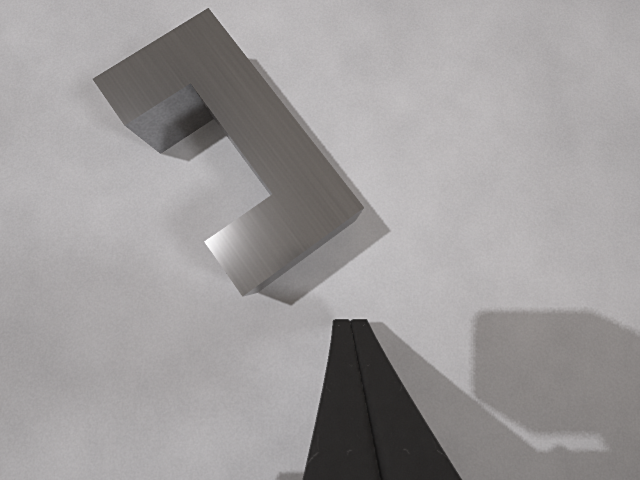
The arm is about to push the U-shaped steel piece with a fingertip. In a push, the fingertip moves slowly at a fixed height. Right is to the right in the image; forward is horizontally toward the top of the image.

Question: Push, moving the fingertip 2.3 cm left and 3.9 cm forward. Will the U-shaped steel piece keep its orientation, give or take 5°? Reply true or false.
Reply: true
